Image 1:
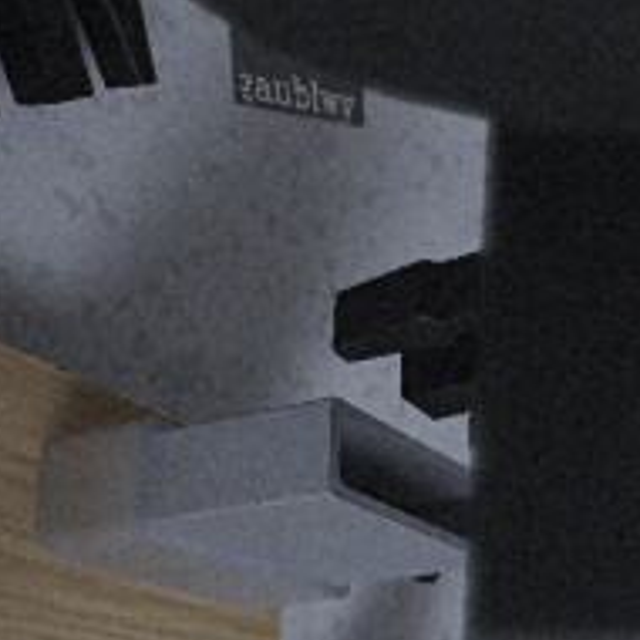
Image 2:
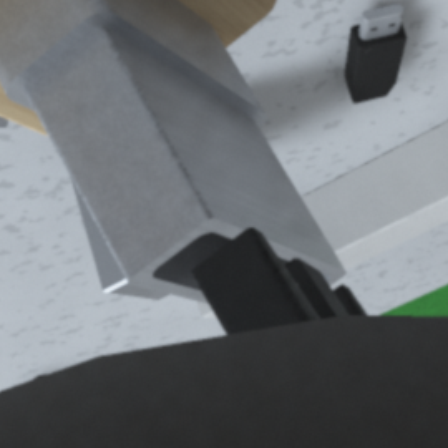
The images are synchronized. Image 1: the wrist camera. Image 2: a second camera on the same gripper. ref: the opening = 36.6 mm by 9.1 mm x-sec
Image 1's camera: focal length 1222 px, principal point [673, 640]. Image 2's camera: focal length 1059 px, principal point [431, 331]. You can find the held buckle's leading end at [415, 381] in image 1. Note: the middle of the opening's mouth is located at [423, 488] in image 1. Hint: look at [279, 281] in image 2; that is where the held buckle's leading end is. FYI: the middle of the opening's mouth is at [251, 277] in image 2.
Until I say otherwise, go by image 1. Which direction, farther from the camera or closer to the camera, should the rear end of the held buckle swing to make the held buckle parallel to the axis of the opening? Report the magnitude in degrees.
closer, 1°
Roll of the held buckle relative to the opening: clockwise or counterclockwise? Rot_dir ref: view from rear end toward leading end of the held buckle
clockwise
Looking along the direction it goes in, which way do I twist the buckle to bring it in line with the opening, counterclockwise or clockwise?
Twist it 5° counterclockwise.
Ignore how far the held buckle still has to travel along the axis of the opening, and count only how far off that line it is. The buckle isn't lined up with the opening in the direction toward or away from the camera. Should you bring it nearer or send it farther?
Farther
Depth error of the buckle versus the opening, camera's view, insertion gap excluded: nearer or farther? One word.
nearer
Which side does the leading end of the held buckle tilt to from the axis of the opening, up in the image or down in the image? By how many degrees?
down, 2°
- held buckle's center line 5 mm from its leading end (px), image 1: [449, 372]
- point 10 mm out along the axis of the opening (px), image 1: [487, 478]
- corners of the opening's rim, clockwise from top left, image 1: [340, 412], [492, 493], [492, 551], [338, 483]
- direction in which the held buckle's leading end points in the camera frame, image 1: [-0.92, 0.14, 0.37]
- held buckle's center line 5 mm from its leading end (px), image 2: [302, 317]
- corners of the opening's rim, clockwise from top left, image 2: [146, 276], [207, 229], [333, 278], [284, 313]
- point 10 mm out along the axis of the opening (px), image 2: [288, 340]
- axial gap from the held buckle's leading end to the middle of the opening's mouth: 9.1 mm
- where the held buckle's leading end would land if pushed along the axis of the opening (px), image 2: [241, 216]
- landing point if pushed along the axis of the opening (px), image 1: [353, 393]
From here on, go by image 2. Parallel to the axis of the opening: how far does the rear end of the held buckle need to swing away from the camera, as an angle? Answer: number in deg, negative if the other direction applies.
1
